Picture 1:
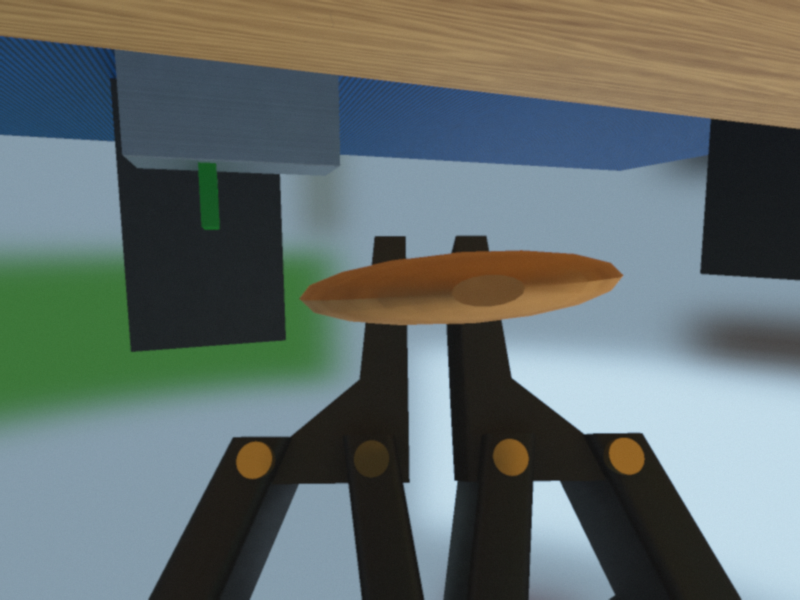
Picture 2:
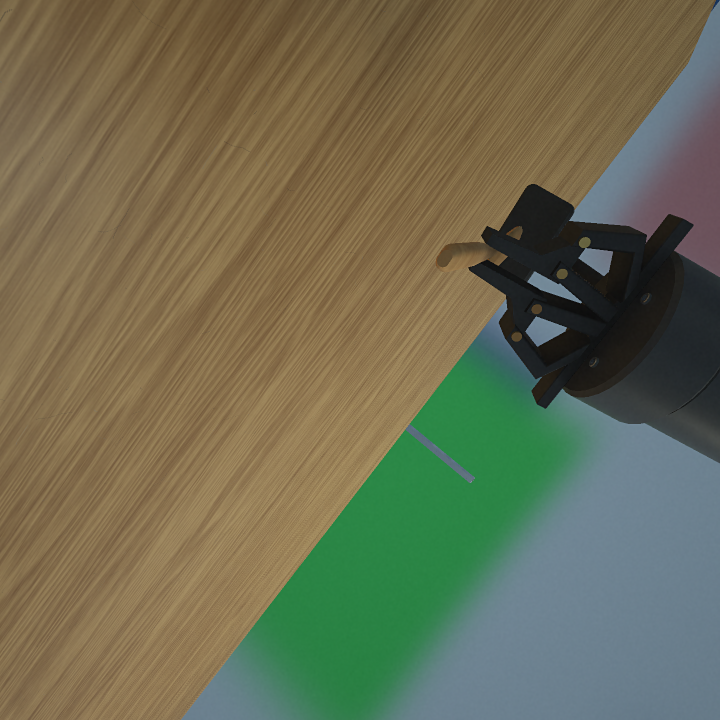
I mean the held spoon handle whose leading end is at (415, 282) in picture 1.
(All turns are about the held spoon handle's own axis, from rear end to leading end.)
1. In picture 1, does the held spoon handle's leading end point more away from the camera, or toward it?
away

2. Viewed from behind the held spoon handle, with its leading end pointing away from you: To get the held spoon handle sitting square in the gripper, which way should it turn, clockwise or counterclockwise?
clockwise

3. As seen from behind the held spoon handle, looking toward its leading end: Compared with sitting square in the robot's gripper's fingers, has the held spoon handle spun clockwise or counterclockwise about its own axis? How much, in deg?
counterclockwise, 4°
